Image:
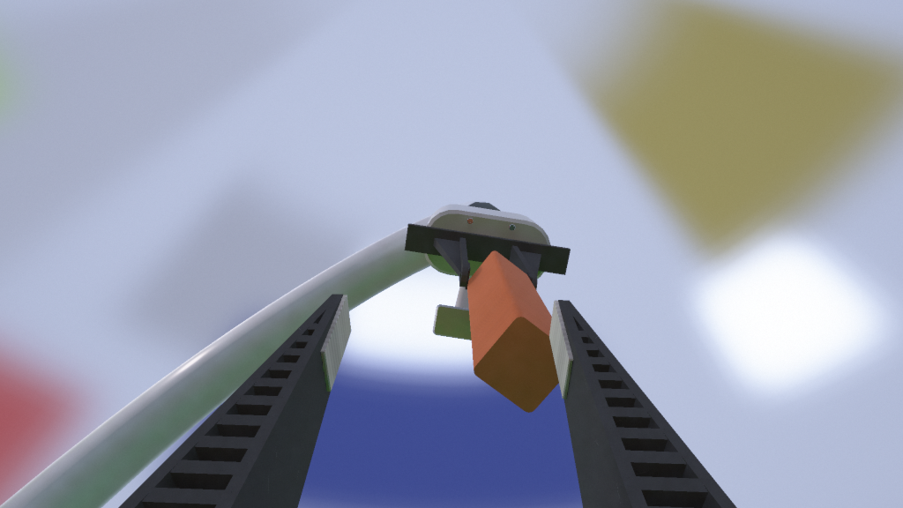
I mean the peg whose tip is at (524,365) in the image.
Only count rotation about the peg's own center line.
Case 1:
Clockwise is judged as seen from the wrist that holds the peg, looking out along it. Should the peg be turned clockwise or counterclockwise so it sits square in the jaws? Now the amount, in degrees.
Clockwise, 29°

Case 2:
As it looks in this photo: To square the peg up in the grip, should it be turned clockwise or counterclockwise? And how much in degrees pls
Counterclockwise, 29°
